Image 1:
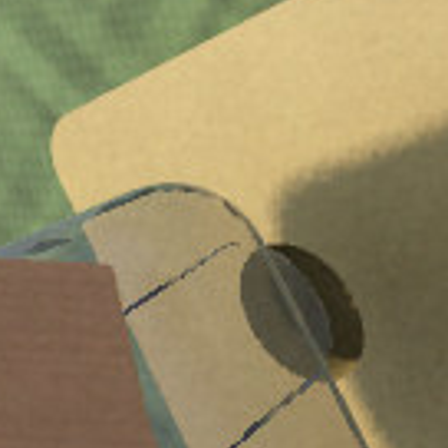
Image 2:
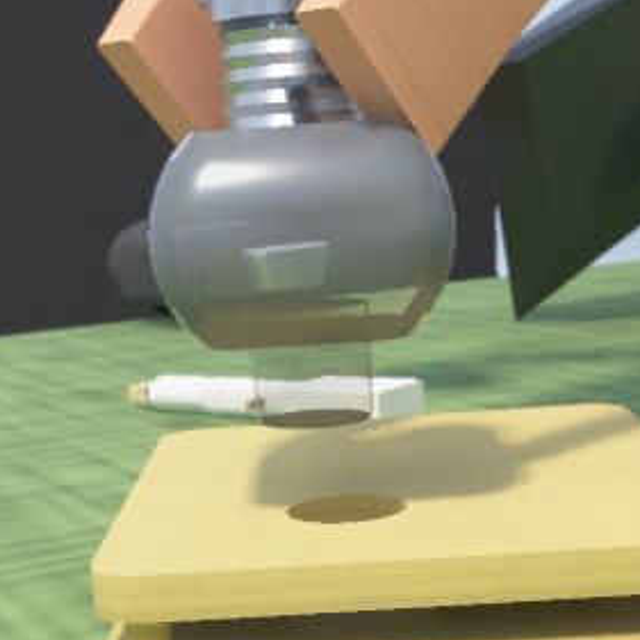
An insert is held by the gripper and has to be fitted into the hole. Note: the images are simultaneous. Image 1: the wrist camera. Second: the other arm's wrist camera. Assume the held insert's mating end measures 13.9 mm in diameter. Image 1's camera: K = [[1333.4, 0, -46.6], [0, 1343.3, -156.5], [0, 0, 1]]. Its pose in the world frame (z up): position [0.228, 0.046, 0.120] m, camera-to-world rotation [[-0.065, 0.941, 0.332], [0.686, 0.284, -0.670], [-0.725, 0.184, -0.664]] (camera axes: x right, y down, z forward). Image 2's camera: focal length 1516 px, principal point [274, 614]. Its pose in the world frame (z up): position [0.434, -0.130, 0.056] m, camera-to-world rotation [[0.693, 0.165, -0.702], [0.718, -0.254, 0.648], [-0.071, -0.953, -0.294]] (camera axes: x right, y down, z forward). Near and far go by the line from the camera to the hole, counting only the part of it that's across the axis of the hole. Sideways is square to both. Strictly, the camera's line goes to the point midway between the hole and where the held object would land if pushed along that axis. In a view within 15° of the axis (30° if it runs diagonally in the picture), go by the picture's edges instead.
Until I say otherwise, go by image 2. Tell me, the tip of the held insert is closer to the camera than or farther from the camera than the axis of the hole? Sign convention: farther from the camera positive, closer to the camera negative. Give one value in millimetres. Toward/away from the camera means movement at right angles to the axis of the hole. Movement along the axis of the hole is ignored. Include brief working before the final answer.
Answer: Image 2: tip at [315, 418], hole at [346, 508]
Image 1: tip at [266, 312], hole at [299, 312]
Let g be the gap along the axis, d the offset away from image 2's camera, and s the offset to the right in image 2
s ≈ -3.0 mm
In image 2 it looks 10.8 mm out along the axis: 0.97 g + 0.23 d = 10.8
In image 1 it looks 2.4 mm out along the axis: 0.69 g - 0.7 d + 0.17 s = 2.4
Solving: g = 9.8 mm, d = 5.5 mm
So: +5.5

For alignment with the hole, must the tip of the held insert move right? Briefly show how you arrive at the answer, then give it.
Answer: Tip at [315, 418], hole at [346, 508]
Gap along the axis ≈ 9.8 mm
Pushed straight in, it lands at [320, 499]
Its miss has a component of 25.8 px left
Scale that way ≈ 8.46 px/mm
Offset = 25.8 / 8.46 = 3.0 mm
So: yes

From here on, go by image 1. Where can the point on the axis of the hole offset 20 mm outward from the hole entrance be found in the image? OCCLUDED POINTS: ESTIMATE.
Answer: [175, 406]

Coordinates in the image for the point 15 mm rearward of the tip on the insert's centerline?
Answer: [165, 387]

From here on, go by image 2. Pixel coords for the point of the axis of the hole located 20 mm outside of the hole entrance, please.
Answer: [336, 335]

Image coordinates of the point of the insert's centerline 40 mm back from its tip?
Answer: [292, 59]

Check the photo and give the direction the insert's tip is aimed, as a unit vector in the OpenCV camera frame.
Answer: [0.07, 0.95, 0.29]

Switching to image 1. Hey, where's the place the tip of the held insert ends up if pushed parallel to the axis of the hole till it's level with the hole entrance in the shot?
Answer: [324, 270]

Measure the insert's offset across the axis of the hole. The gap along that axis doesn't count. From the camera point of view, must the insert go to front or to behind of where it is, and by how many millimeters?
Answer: To behind, 6.0 mm

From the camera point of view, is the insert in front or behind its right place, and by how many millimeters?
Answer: In front, 6.0 mm
